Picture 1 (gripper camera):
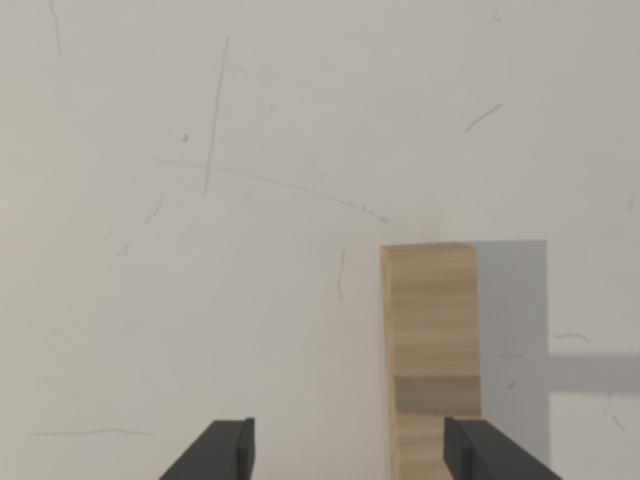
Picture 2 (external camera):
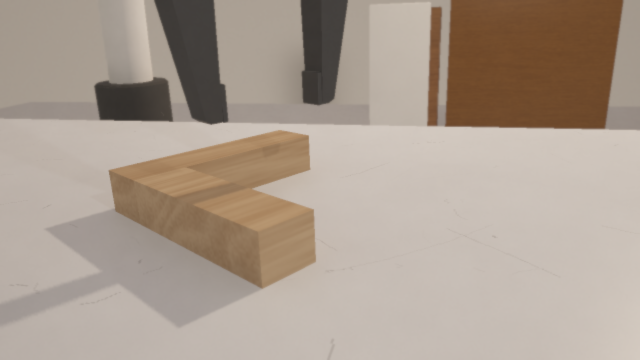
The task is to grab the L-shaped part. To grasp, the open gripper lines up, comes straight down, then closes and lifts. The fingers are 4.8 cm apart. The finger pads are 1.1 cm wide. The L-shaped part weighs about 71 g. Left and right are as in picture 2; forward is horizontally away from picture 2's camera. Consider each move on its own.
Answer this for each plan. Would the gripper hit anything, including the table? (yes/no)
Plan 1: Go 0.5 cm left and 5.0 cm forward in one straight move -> no
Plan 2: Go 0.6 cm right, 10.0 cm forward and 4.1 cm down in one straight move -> yes
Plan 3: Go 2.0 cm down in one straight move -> no
